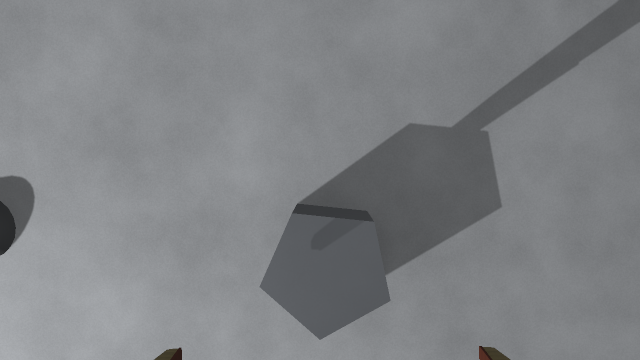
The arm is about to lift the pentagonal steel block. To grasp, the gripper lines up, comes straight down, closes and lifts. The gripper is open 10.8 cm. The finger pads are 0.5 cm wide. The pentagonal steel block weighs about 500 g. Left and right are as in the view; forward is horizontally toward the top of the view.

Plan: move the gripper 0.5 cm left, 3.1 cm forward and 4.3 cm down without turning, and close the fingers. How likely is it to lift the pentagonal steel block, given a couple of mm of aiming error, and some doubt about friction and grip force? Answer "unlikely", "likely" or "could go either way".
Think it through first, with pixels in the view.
Open fingertips: (202, 243) and (434, 240)
Their height above the table: 1.5 cm
Way in: clear.
The fingers overlap it by 1.6 cm from their tips.
Width at the pads: 4.4 cm
Once gripped, the pads press on it about 20° from head-on.
Weight: about 500 g
Center of mass: (327, 263), 1.0 cm horizontally from the middle of where it's gripped
The pads can hold that.
Answer: likely

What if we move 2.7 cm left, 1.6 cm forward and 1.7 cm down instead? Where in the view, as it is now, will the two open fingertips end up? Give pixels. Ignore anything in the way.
(129, 295) and (395, 292)

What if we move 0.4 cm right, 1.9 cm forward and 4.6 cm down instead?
(224, 267) and (452, 265)

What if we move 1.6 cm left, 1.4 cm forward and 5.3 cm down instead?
(188, 271) and (407, 269)

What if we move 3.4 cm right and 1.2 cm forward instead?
(275, 322) and (576, 320)

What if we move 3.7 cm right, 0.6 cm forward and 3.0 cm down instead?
(290, 306) and (538, 304)

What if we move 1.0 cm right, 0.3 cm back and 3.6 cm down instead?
(232, 320) and (471, 318)
